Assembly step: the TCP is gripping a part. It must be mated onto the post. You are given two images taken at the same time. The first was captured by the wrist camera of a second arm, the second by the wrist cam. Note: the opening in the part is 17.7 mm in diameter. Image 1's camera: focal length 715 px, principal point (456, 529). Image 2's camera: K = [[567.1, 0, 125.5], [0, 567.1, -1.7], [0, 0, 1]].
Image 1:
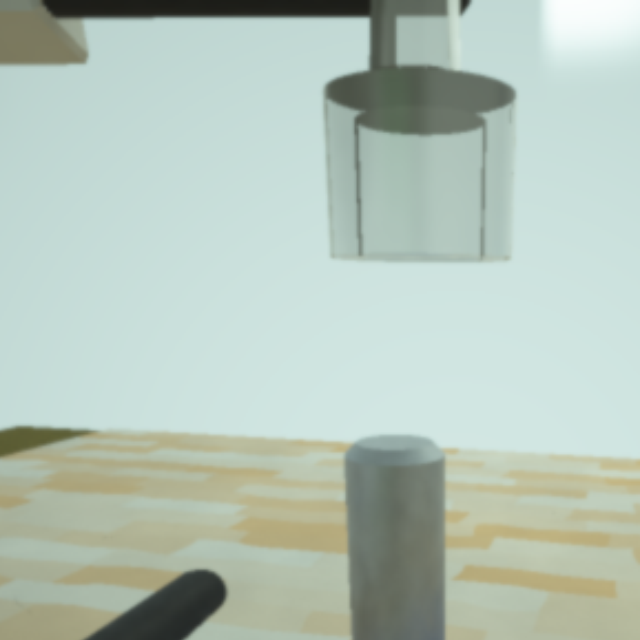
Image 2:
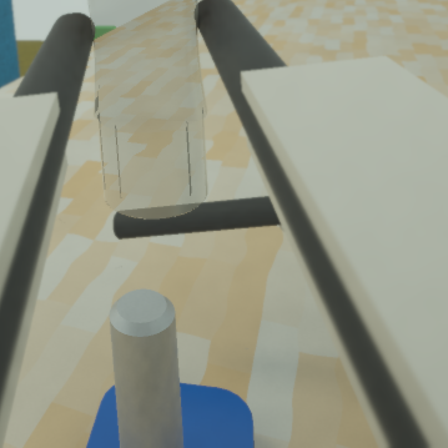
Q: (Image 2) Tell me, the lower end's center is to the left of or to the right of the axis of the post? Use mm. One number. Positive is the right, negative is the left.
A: 5.4

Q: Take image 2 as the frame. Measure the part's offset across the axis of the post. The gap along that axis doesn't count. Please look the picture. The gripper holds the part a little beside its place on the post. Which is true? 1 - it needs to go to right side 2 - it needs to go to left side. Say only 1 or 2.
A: 2

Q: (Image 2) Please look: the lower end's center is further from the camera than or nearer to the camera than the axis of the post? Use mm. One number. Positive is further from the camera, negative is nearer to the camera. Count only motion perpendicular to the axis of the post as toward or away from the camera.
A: 3.9

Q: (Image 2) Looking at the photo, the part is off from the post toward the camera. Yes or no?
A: No
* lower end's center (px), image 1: (421, 259)
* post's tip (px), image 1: (394, 441)
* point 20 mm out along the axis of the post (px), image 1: (392, 312)
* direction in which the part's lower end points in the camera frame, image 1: [-0.01, 0.95, 0.32]
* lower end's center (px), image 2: (155, 192)
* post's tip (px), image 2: (141, 305)
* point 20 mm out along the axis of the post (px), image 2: (136, 230)
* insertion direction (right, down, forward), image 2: [0.07, 0.99, 0.14]
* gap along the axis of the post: 27.5 mm
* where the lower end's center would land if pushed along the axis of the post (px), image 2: (162, 293)
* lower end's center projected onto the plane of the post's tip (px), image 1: (422, 448)
